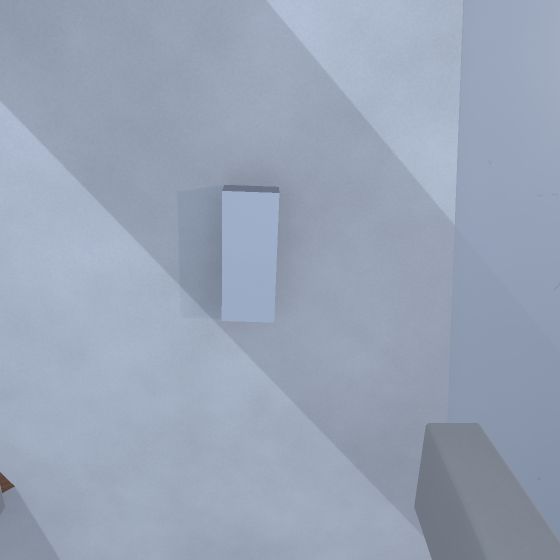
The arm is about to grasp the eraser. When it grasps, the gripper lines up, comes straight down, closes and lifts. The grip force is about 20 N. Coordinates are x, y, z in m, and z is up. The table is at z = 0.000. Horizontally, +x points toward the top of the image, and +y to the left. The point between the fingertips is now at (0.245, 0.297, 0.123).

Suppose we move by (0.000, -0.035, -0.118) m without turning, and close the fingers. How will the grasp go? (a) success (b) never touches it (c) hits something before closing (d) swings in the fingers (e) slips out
c

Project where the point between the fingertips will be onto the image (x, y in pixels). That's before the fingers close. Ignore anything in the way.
(332, 256)

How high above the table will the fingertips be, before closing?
0.005 m

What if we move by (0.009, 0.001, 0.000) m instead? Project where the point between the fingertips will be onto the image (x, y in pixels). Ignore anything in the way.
(199, 425)

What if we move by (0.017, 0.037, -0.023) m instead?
(39, 327)

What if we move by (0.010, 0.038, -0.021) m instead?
(34, 364)
